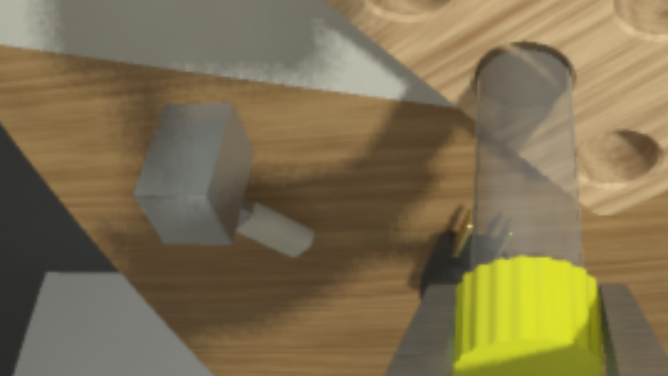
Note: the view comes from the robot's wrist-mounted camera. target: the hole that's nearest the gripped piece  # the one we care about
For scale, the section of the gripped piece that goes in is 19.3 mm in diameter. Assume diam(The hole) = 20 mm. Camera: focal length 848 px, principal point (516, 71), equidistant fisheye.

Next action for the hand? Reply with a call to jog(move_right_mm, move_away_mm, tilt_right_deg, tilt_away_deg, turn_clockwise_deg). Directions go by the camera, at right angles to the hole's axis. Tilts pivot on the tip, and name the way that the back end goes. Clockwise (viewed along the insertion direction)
jog(-0.3, 0.0, 0, 0, 0)

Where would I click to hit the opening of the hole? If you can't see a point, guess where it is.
(523, 80)

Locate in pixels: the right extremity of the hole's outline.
(571, 79)

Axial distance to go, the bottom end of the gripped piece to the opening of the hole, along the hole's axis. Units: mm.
0.2 mm

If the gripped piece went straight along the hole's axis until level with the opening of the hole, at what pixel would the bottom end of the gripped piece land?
(524, 79)

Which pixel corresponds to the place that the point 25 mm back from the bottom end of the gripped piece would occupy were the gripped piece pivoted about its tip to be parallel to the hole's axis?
(525, 176)
